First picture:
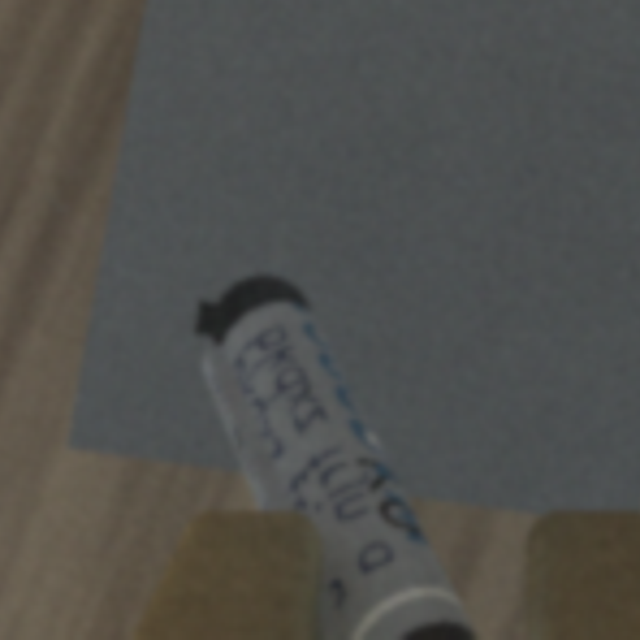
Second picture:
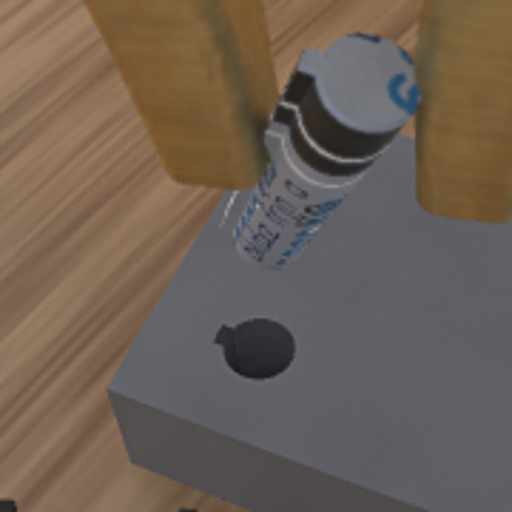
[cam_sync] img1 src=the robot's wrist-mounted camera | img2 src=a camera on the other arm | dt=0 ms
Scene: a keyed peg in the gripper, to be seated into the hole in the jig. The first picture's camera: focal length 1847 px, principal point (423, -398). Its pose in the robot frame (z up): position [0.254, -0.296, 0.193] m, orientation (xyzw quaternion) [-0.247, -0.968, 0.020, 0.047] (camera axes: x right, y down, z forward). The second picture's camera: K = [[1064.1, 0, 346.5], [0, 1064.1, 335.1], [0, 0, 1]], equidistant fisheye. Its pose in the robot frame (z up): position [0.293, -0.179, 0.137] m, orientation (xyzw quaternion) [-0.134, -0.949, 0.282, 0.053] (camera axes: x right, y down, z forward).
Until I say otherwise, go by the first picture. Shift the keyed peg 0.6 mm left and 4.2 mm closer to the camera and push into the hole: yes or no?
No. That move goes the wrong way. Swing the keyed peg's back end 17° left and 20° closer to the camera, pivoting on its tip. Roll it 10° clockwise, as seen from its back end. Shift the keyed peg 0.6 mm left and 4.2 mm farther from the camera. Then slide it straight in.
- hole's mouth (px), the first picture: (262, 326)
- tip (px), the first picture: (269, 345)
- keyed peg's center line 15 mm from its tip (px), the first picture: (330, 476)
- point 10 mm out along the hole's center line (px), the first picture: (261, 366)
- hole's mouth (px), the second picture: (259, 348)
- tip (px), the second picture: (267, 235)
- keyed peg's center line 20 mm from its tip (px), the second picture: (304, 179)
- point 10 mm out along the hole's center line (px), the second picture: (255, 302)
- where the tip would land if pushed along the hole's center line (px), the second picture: (272, 322)
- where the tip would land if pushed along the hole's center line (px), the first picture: (269, 278)

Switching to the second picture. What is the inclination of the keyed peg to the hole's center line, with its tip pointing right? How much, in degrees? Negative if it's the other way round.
-10

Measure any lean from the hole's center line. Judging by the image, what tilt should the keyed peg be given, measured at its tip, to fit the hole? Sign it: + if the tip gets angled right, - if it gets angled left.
10°
